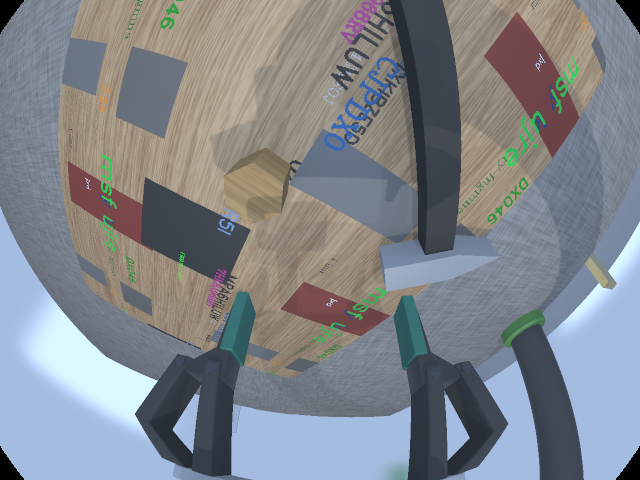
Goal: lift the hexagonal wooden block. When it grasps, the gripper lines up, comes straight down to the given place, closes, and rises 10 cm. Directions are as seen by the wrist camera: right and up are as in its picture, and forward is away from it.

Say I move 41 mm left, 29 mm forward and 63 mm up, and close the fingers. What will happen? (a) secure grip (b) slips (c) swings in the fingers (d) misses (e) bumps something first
a
